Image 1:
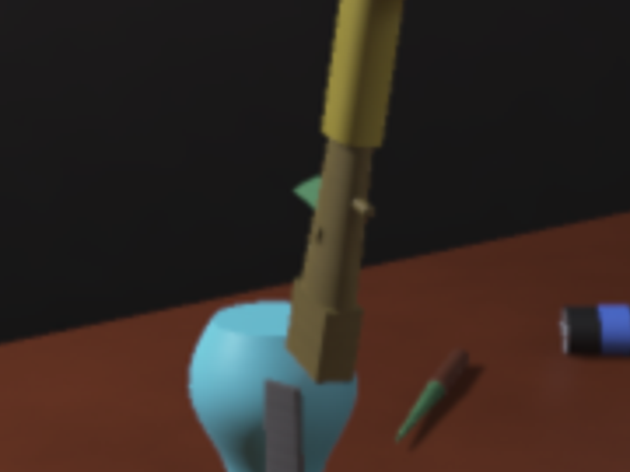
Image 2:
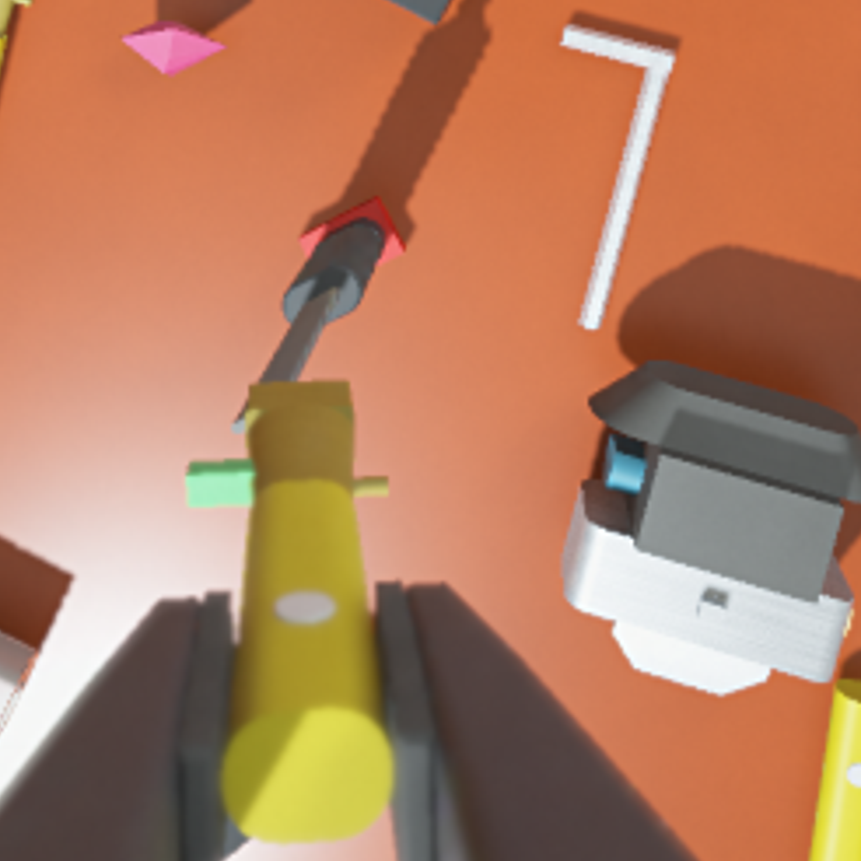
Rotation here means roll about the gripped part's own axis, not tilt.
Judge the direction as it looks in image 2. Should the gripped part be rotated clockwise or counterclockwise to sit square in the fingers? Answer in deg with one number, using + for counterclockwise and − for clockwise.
0
